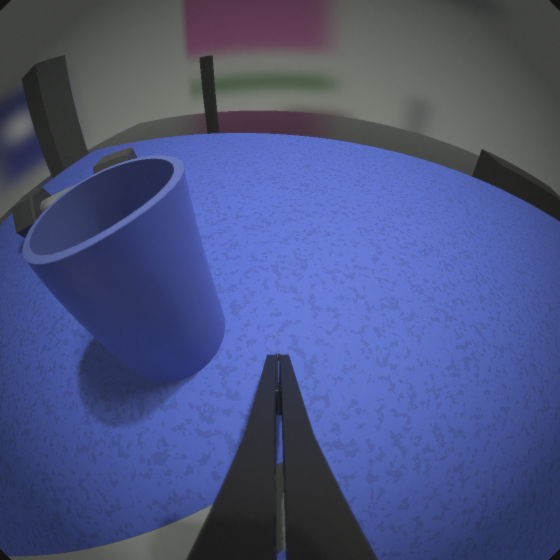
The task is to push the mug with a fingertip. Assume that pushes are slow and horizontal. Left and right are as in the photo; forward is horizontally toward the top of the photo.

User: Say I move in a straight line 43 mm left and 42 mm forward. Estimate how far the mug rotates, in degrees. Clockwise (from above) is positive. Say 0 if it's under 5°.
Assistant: -16

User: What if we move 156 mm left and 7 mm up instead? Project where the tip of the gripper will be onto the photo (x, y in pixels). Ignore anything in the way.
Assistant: (40, 331)

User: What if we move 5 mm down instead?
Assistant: (279, 368)

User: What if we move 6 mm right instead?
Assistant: (291, 364)
